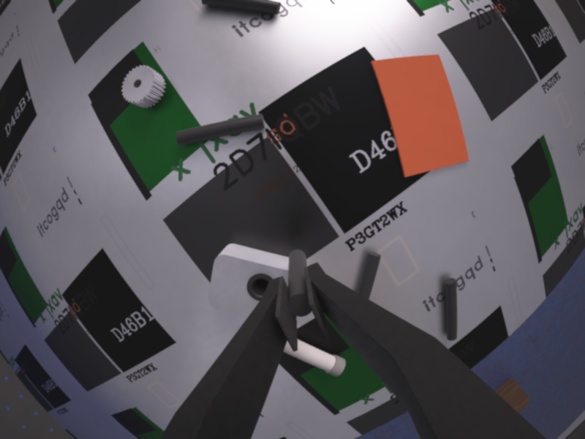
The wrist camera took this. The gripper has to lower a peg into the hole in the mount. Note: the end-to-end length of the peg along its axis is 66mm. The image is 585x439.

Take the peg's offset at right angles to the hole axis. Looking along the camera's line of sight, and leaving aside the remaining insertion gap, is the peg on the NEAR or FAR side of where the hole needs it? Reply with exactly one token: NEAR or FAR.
NEAR
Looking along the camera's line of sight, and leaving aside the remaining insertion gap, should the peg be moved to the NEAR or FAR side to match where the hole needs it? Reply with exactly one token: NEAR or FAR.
FAR
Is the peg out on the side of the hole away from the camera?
No
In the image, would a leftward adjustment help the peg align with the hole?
Yes
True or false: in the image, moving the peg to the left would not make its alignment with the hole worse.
True
